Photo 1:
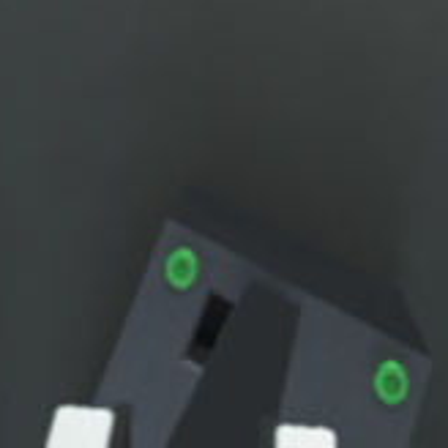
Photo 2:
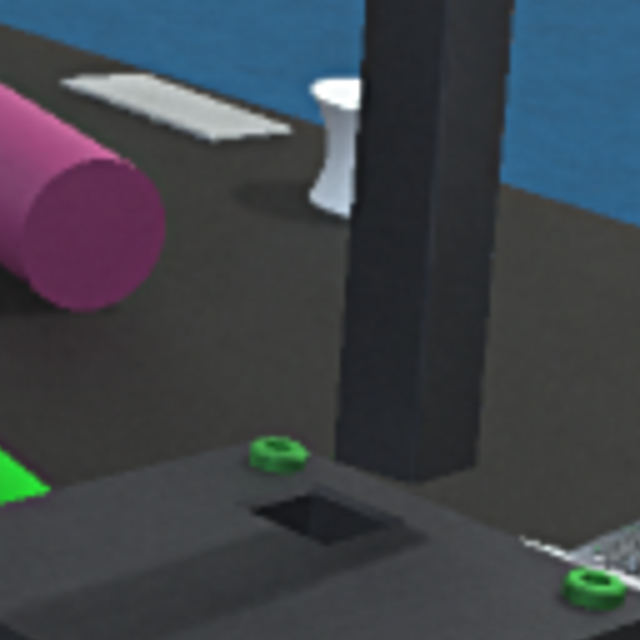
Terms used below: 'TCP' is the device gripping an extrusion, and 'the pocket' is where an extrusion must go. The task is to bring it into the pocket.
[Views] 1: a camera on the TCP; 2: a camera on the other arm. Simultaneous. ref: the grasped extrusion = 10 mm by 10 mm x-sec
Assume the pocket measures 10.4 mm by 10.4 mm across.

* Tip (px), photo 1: (264, 325)
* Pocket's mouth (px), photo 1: (226, 341)
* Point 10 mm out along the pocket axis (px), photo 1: (223, 361)
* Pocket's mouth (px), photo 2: (319, 512)
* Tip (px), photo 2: (404, 463)
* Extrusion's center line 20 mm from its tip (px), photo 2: (420, 257)
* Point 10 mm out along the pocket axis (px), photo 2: (333, 413)
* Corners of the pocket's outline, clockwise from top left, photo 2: (242, 504), (314, 485), (397, 520), (325, 541)
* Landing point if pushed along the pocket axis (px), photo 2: (396, 516)
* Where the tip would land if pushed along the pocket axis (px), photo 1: (264, 315)
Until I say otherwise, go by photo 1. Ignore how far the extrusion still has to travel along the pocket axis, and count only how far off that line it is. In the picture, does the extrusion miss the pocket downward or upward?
It misses upward in the picture.
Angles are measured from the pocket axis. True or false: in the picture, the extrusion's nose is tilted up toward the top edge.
False
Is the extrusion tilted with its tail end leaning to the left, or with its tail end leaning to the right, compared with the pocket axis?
Left
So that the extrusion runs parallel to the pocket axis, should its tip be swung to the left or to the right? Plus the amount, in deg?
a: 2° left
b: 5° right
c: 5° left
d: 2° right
c
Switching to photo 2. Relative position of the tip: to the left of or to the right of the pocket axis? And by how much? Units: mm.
Right, 7 mm
